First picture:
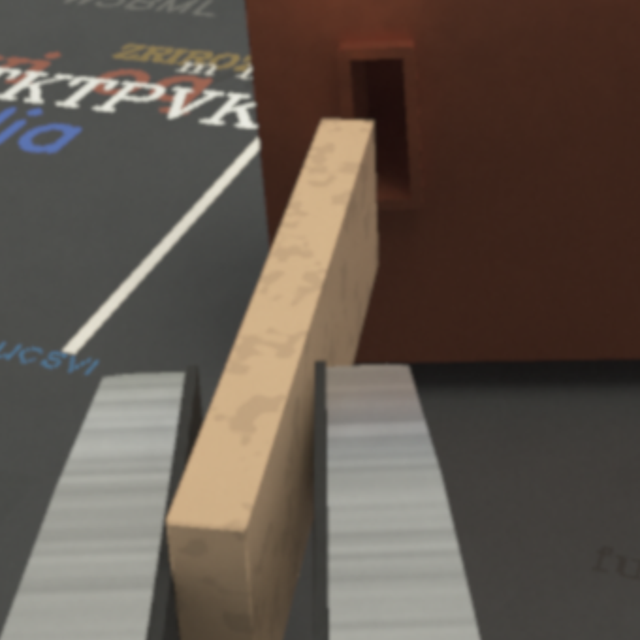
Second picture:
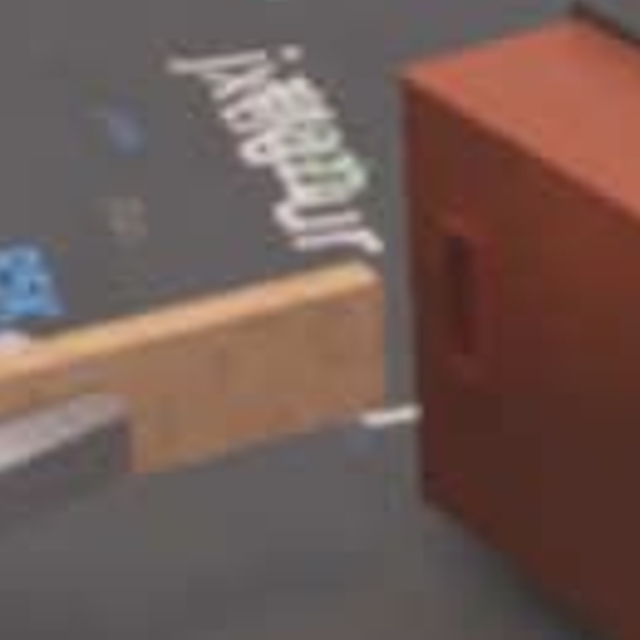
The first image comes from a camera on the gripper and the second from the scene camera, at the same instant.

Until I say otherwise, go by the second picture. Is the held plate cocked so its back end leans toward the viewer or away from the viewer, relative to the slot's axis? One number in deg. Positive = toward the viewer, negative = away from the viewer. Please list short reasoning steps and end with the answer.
If it were straight, the held plate would be seen about 63° from end-on
It's seen about 68° from end-on
Its back end leans 68 - 63 = 5° away from the viewer, so its leading end points toward the viewer
Final answer: -5
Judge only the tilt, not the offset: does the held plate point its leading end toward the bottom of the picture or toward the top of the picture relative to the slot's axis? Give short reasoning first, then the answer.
Leading end at [373, 335]
30 mm back along its center line: [167, 388]
If it were straight, that would be at [178, 398]
The difference has a component of 12.3 px toward the top of the picture
At about 7.65 px/mm, that's 12.3 / 7.65 = 1.6 mm
Its back end leans asin(1.6 / 30) = 3° that way, so its leading end points toward the bottom of the picture
Final answer: down
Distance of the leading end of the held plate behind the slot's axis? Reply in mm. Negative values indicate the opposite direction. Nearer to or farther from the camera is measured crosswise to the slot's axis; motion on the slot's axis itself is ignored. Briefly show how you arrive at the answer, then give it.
The second picture: leading end at [373, 335], slot at [458, 306]
The first picture: leading end at [350, 191], slot at [380, 130]
Let g be the gap along the axis, d the offset away from the second picture's camera, and s the offset downward in the second picture
s ≈ 0.3 mm
In the second picture it looks 12.1 mm out along the axis: 0.88 g + 0.47 d = 12.1
In the first picture it looks -3.1 mm across the axis (right is positive): -0.8 d + 0.61 s = -3.1
Solving: g = 11.6 mm, d = 4.1 mm
Final answer: +4.1
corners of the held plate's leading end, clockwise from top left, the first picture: [322, 118], [373, 120], [378, 262], [329, 259]
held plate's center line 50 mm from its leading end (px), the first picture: [263, 471]
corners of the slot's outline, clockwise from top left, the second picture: [441, 229], [468, 247], [474, 382], [447, 363]
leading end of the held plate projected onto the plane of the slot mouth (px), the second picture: [445, 312]
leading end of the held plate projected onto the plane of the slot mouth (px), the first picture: [355, 147]
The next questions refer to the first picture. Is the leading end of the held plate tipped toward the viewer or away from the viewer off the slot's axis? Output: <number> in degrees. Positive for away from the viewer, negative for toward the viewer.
-1
